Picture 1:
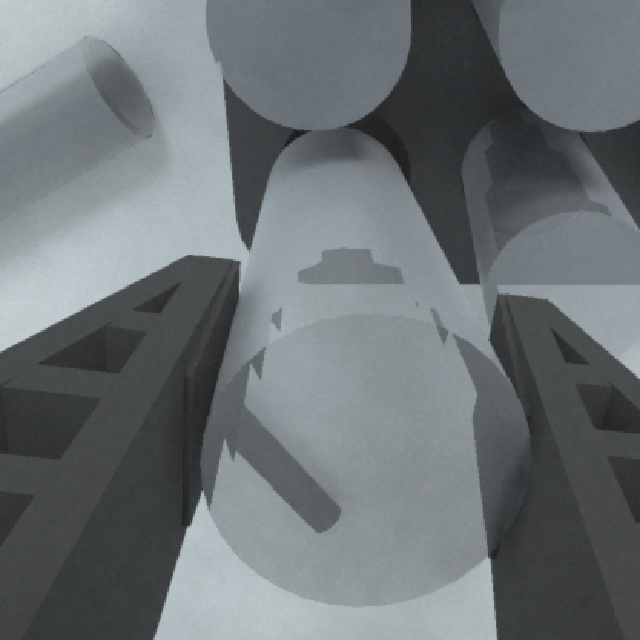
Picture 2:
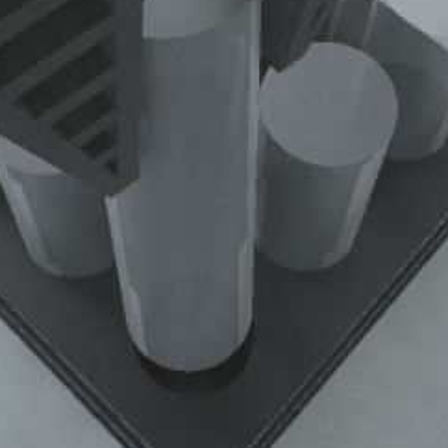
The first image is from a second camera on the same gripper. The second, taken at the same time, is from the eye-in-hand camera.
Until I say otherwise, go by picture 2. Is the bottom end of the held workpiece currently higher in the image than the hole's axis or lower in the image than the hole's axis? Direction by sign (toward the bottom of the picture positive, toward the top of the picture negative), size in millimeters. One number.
0.1

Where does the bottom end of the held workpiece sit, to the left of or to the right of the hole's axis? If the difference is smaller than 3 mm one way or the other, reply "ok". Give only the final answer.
ok

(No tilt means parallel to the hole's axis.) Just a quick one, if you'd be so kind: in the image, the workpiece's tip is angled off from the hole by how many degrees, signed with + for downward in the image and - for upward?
+8.8°

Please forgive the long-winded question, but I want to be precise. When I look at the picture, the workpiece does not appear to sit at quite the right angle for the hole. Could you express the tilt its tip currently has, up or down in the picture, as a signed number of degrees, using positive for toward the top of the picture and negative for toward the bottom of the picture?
-8.8°

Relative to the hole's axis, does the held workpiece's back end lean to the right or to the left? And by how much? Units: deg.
1.4 degrees left

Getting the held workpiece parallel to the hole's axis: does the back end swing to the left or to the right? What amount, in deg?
1.4 degrees right

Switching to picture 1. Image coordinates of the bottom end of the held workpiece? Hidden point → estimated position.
[336, 197]

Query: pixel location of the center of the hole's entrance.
[345, 174]

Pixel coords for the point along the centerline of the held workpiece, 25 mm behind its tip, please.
[340, 227]

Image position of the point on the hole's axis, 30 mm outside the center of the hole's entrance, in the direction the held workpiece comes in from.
[335, 224]

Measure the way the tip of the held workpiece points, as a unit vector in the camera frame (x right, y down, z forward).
[-0.10, -0.39, 0.92]

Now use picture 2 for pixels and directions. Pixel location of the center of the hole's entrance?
[193, 331]

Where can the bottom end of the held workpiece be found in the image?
[188, 311]

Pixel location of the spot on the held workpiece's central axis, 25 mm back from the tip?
[185, 254]

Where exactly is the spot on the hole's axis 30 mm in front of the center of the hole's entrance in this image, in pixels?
[193, 291]

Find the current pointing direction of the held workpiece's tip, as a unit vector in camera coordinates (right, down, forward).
[0.02, 0.67, 0.74]

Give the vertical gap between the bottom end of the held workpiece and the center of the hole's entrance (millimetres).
16.6

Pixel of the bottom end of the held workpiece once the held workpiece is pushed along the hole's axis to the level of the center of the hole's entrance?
[189, 332]

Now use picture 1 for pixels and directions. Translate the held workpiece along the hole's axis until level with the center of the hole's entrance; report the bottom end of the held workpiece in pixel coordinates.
[342, 171]
